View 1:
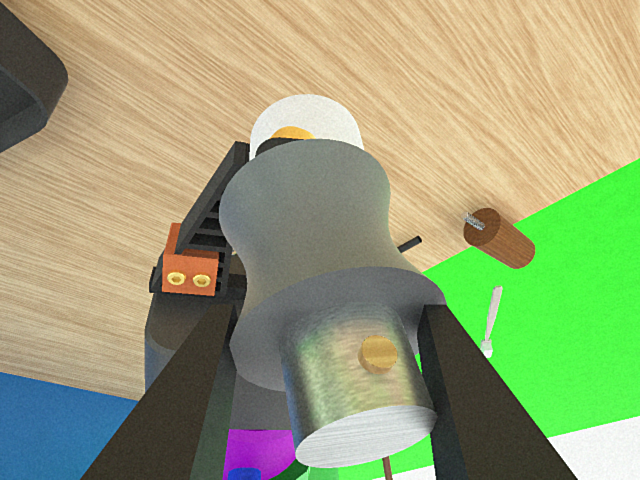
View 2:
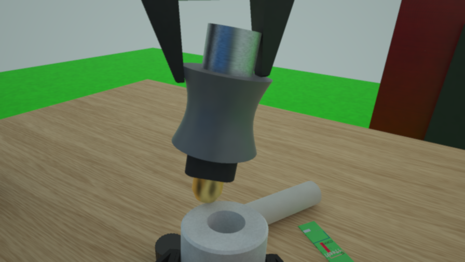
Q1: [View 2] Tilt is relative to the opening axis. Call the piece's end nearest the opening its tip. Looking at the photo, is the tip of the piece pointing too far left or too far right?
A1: It's pointing too far left.
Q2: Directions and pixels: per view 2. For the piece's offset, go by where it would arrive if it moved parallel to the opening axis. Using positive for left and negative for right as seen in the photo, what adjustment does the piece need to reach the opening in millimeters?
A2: -9 mm
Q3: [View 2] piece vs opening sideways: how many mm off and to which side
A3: 9 mm, left
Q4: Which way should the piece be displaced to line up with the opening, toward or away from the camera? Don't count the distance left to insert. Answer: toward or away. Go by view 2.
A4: toward
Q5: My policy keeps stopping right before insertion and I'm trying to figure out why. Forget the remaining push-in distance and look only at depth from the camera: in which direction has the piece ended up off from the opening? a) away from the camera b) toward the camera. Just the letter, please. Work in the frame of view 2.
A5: a
